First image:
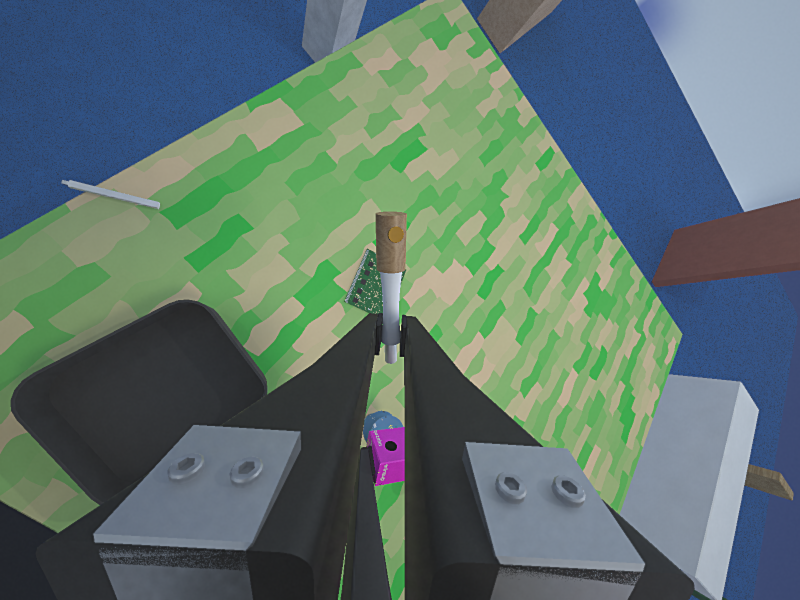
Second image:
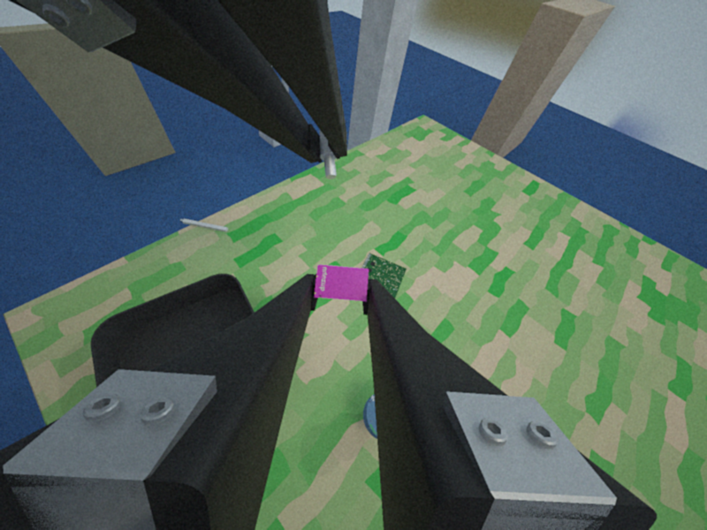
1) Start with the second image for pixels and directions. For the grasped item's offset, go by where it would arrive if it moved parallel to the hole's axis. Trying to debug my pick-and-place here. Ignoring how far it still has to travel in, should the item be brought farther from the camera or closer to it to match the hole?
Closer

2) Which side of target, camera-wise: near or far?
Far.

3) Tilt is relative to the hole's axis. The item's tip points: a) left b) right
b

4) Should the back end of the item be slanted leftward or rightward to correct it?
It should be slanted rightward.

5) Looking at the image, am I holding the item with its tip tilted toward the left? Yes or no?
No

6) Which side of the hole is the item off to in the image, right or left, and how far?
Left, 8 mm

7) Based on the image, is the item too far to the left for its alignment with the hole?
Yes

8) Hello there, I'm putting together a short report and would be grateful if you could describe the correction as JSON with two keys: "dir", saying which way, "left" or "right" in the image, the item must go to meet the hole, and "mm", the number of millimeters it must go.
{"dir": "right", "mm": 8}
